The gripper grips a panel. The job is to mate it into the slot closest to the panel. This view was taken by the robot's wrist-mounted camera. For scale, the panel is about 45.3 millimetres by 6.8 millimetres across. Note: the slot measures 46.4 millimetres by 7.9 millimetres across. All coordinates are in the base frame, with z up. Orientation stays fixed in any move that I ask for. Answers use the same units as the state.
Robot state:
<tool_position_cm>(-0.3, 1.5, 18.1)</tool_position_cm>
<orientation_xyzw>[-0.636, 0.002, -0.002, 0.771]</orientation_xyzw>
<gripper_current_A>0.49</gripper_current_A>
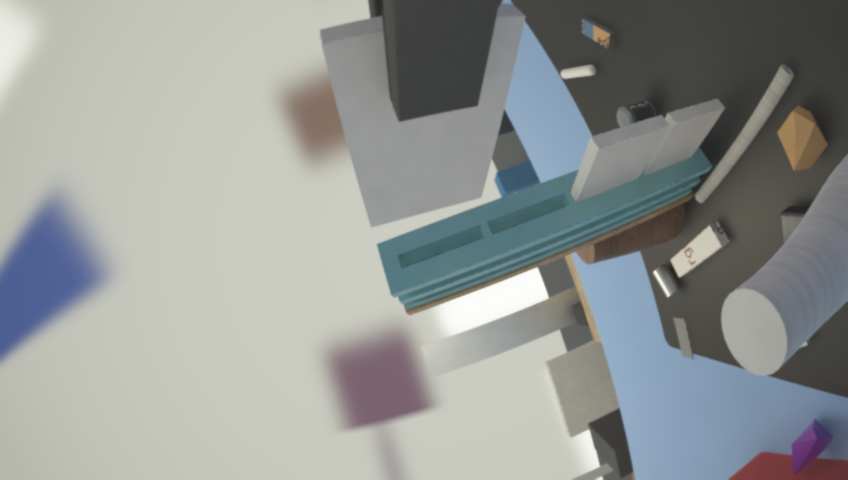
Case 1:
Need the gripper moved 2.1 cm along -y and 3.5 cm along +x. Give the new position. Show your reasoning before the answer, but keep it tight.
Now at (-0.3, 1.5, 18.1)
Move by (3.5, -2.1, 0.0)
x: -0.3 + 3.5 = 3.2
y: 1.5 - 2.1 = -0.6
z: 18.1 + 0.0 = 18.1
Answer: (3.2, -0.6, 18.1)

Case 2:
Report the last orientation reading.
[-0.636, 0.002, -0.002, 0.771]
